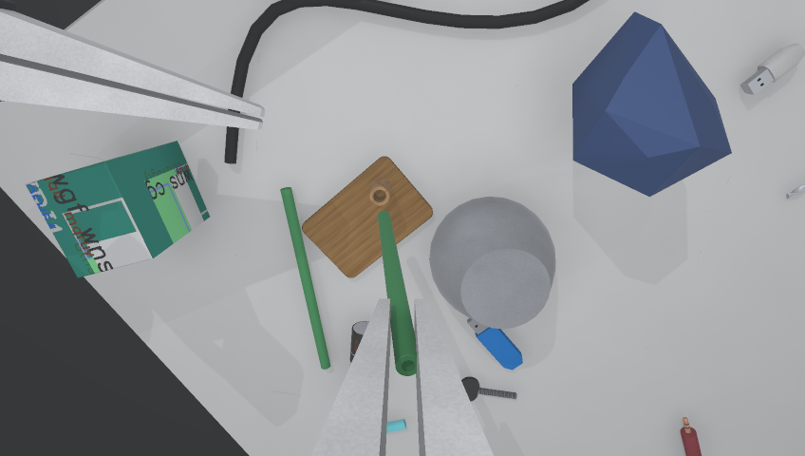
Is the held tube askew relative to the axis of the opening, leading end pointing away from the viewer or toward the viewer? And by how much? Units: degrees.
Away, 1.1°

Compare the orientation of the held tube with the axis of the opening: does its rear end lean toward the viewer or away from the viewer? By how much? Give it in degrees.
Toward, 1.1°

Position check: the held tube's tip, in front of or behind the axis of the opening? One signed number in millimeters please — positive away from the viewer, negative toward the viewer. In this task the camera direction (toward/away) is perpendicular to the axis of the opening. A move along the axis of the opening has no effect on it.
8.5

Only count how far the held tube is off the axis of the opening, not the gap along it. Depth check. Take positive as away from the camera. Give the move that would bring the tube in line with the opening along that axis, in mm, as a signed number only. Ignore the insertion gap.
-8.5

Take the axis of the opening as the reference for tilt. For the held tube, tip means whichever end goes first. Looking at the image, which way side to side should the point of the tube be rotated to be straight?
Right

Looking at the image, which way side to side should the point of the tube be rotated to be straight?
Right
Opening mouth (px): (379,196)
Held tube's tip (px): (383,216)
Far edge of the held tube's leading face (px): (382,222)
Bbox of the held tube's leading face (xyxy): [377, 210, 390, 222]
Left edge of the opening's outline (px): (373,195)
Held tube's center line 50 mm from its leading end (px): (389,250)
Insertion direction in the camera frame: [0.01, -0.33, 0.94]
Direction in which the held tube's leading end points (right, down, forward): [-0.09, -0.33, 0.94]
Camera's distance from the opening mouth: 25.0 cm
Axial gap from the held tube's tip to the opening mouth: 8.5 mm
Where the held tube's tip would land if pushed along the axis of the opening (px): (384,211)
